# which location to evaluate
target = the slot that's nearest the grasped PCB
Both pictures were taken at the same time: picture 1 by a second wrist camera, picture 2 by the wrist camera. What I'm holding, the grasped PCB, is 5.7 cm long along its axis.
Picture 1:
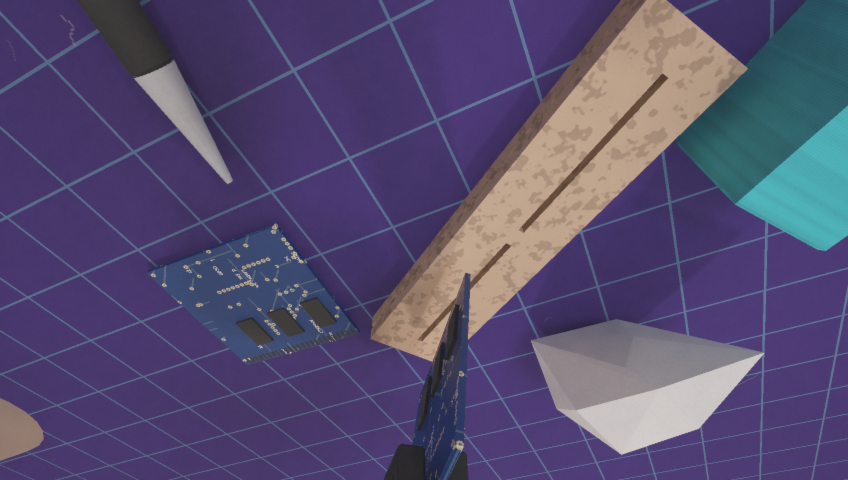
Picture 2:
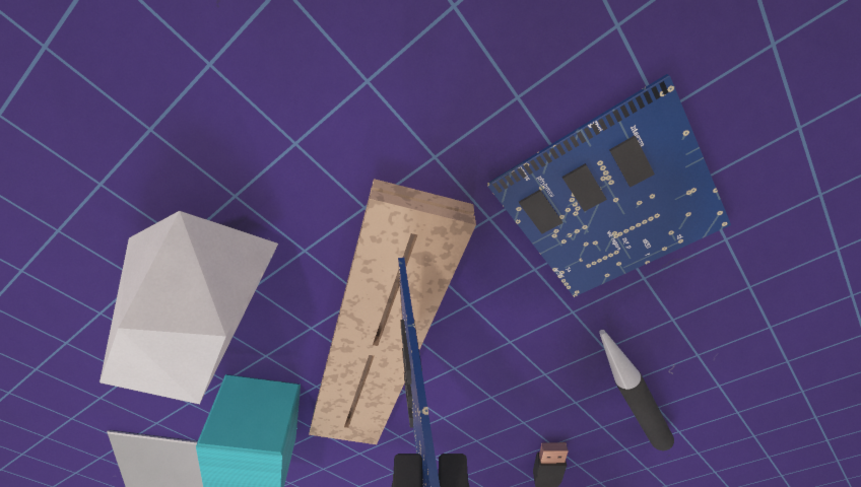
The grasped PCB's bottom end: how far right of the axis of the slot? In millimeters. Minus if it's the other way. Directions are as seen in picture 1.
-6
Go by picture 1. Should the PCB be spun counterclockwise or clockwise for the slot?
Clockwise
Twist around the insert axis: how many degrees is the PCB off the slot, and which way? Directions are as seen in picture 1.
16.8°, counterclockwise
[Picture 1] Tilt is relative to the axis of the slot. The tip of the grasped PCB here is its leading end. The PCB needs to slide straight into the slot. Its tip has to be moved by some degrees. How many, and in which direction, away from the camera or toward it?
10.9 degrees, toward the camera.
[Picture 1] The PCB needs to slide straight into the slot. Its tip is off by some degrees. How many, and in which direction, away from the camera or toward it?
10.9 degrees, away from the camera.
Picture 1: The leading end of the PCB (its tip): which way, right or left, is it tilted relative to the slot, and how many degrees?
Right, 5.7°
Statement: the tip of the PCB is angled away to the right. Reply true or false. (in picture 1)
true
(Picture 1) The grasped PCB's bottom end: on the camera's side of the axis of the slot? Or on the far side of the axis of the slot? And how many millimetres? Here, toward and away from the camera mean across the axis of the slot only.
4 mm to the far side
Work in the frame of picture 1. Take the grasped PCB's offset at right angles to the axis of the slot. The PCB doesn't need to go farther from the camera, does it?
No, it doesn't.
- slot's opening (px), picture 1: (459, 297)
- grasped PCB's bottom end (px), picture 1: (443, 339)
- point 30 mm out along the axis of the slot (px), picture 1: (466, 375)
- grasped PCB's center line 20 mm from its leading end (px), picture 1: (437, 388)
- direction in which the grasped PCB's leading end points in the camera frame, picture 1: [0.11, -0.47, 0.87]
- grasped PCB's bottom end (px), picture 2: (404, 315)
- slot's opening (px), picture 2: (392, 295)
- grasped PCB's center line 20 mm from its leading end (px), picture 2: (413, 379)
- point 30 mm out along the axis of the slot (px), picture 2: (385, 375)
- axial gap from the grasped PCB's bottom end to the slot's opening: 14 mm
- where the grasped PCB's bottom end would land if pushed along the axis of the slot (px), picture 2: (406, 282)
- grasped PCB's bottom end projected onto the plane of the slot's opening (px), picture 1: (441, 306)
